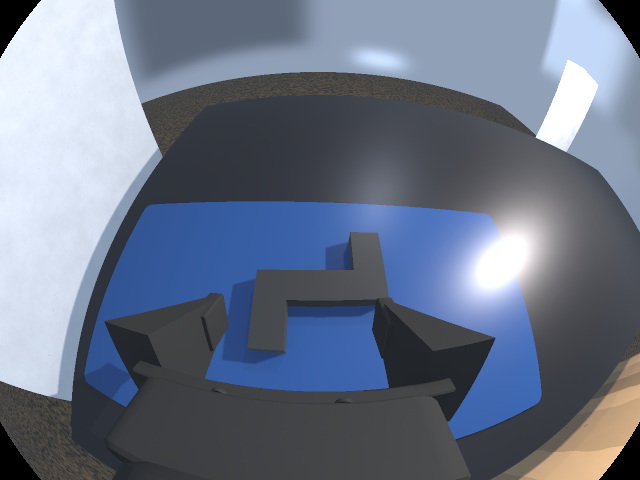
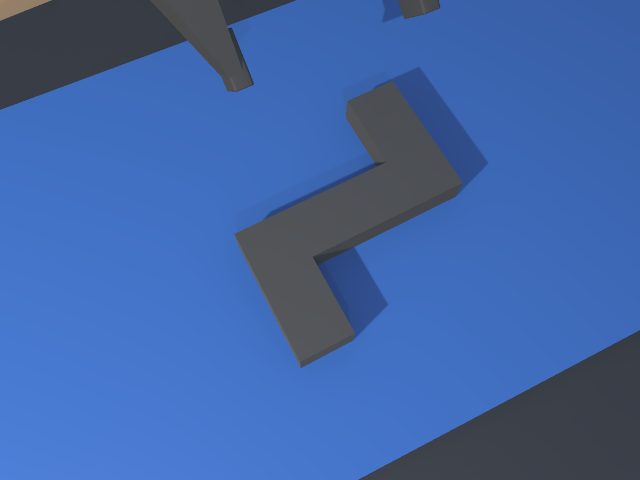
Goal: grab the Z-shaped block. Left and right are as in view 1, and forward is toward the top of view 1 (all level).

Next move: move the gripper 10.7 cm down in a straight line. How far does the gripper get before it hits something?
About 5.2 cm
